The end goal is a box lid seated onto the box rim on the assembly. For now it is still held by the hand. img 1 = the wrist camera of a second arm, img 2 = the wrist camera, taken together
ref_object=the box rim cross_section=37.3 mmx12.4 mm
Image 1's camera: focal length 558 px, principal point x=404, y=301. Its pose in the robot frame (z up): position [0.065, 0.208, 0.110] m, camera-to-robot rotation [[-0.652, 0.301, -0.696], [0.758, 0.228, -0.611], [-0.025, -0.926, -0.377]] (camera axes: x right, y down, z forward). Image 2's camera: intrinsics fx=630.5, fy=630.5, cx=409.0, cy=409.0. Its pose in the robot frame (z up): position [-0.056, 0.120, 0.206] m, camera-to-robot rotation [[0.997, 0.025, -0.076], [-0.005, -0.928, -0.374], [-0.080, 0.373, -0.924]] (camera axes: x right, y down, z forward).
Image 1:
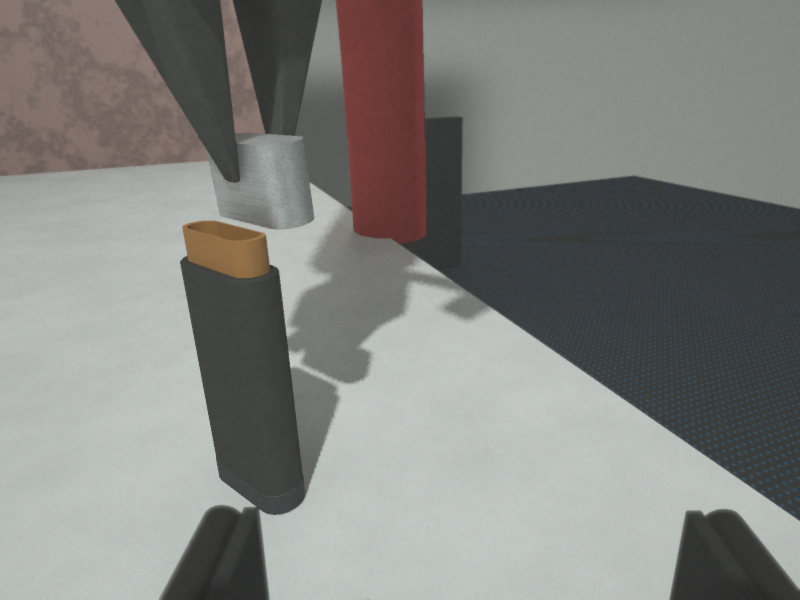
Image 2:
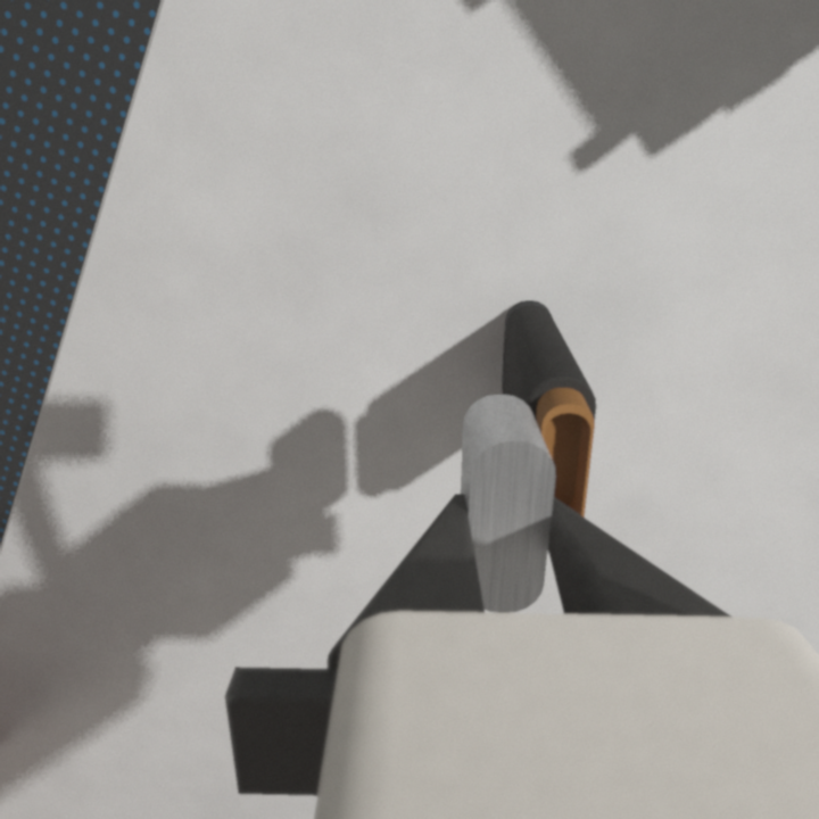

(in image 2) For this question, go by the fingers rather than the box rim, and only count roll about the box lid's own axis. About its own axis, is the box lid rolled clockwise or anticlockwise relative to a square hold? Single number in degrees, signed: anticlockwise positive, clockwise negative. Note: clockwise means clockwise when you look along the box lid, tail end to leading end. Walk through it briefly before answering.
Across its leading end, its midline runs from x=460, y=472 to x=529, y=473
Square in the fingers, that would run from x=460, y=472 to x=529, y=473
So it's rolled about 0°
=> 0
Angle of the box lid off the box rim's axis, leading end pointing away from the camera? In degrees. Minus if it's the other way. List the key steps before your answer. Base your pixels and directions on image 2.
Leading end at x=495, y=473
20 mm back along its center line: x=505, y=516
If it were straight, that would be at x=499, y=516
The difference has a component of 1.3 px further from the camera
At about 3.99 px/mm, that's 1.3 / 3.99 = 0.3 mm
Its tail end leans asin(0.3 / 20) = 1° that way, so its leading end points nearer to the camera
=> -1
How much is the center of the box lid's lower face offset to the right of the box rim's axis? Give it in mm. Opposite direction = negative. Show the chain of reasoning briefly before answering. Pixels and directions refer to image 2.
Leading end at x=495, y=473, box rim at x=563, y=474
Gap along the axis ≈ 1.3 mm
Pushed straight on, it lands at x=495, y=470
Its miss has a component of 66.5 px to the left
Scale that way ≈ 4.08 px/mm
Offset = 66.5 / 4.08 = 16.3 mm
=> -16.3
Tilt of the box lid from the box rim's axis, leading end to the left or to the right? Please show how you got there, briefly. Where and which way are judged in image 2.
Leading end at x=495, y=473
20 mm back along its center line: x=505, y=516
If it were straight, that would be at x=499, y=516
The difference has a component of 5.3 px to the right
At about 4.61 px/mm, that's 5.3 / 4.61 = 1.1 mm
Its tail end leans asin(1.1 / 20) = 3° that way, so its leading end points to the left
=> Left
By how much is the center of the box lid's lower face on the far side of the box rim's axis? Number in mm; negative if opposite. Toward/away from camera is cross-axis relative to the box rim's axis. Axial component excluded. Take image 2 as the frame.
-4.4
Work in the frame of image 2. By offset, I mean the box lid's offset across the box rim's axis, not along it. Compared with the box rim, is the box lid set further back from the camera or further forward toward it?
Further forward
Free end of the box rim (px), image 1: x=222, y=230
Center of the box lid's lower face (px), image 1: x=265, y=216
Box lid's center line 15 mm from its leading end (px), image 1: x=257, y=172
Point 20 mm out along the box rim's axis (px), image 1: x=213, y=167
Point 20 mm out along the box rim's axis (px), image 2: x=577, y=517
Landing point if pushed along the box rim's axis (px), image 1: x=266, y=220
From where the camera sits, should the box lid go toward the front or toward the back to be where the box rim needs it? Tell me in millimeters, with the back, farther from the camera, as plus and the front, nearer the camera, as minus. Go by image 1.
-8.8 mm
